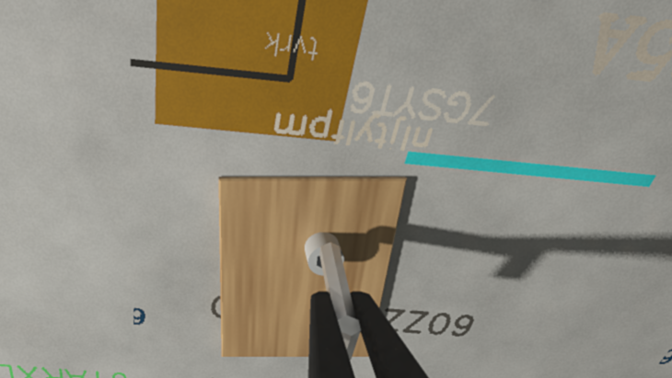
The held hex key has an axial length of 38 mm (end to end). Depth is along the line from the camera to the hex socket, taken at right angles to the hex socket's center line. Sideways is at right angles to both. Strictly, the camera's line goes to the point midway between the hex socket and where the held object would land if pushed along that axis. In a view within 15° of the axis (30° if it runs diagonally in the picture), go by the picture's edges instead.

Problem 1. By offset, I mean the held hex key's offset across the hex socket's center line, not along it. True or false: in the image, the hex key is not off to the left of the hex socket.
True
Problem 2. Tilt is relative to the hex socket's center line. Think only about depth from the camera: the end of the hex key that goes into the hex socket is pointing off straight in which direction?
Toward the camera
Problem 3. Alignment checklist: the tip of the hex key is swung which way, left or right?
right
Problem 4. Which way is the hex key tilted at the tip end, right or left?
Right
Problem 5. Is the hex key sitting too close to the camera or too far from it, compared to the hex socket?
Too close
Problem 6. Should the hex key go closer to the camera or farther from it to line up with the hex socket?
Farther
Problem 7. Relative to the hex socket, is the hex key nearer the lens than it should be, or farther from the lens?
Nearer
